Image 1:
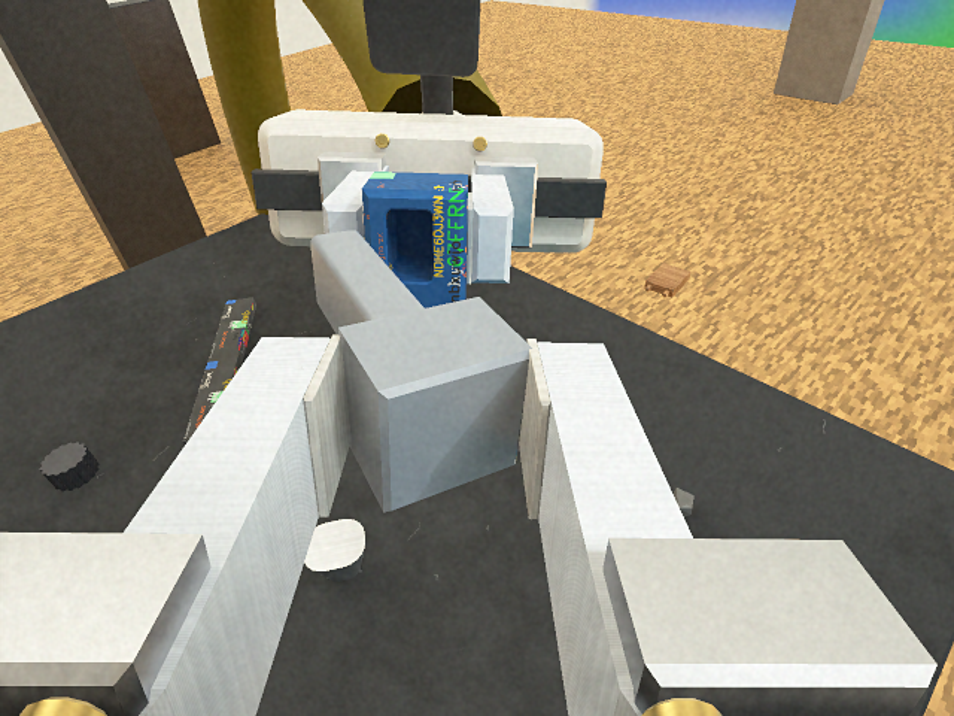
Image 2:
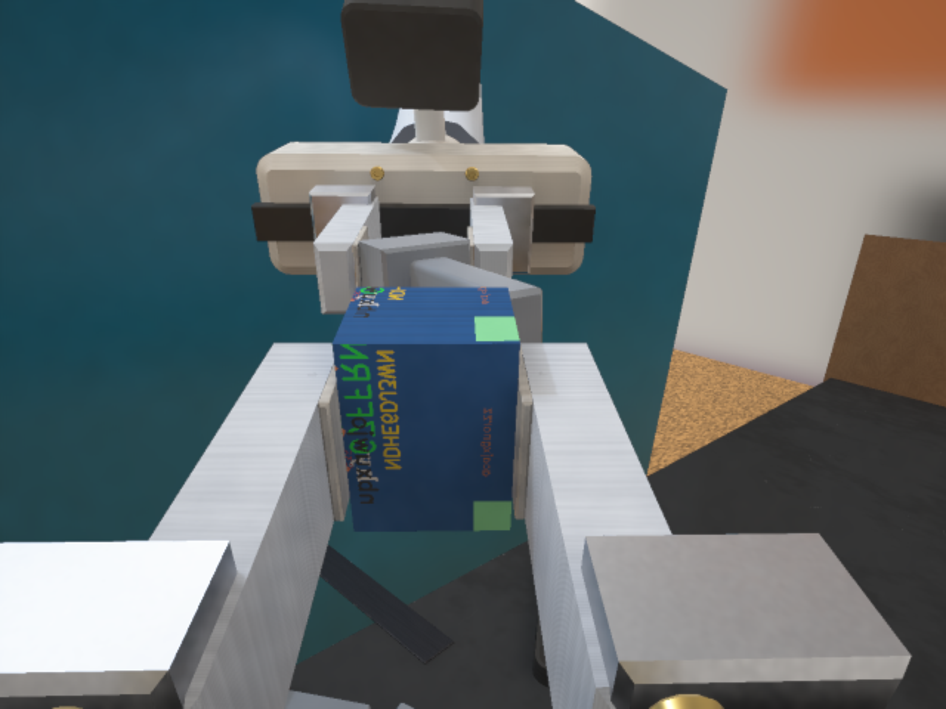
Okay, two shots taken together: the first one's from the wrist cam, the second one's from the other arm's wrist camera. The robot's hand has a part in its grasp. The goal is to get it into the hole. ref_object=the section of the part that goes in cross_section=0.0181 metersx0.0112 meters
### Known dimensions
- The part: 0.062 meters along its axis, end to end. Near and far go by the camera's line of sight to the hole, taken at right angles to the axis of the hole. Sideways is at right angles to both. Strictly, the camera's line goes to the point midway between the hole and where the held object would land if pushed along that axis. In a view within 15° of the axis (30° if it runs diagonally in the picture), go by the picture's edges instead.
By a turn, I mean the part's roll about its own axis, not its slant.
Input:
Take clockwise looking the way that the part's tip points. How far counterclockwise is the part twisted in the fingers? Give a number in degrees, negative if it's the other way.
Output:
-2.2
